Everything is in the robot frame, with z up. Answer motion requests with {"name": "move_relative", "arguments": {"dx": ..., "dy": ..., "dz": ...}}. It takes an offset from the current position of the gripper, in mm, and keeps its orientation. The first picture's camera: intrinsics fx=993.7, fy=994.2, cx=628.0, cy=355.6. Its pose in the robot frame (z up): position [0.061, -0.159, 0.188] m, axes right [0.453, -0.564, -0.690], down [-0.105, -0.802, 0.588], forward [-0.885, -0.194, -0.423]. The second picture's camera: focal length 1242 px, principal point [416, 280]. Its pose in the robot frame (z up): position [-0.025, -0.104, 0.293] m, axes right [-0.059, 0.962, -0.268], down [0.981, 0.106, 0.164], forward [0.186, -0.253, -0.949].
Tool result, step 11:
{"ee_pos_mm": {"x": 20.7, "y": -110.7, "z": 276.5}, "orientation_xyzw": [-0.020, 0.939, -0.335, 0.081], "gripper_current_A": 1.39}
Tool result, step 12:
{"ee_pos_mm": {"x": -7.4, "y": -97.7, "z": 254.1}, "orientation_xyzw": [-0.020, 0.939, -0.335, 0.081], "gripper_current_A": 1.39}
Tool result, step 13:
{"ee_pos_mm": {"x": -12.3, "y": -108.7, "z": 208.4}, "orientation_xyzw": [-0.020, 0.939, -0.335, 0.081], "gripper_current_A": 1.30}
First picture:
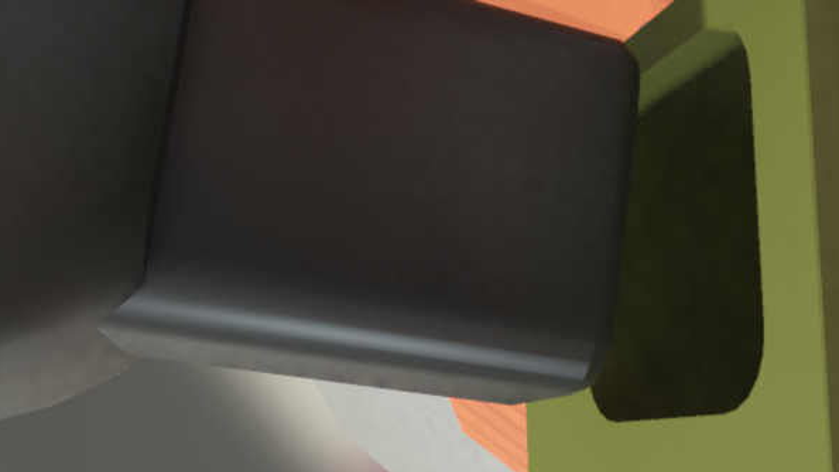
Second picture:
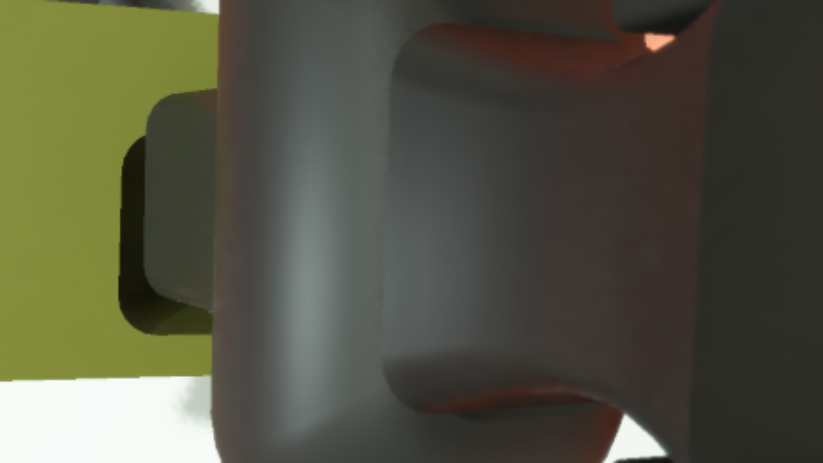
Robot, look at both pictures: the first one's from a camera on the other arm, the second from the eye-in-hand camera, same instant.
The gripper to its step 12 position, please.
{"name": "move_relative", "arguments": {"dx": 4.9, "dy": 11.0, "dz": 45.7}}
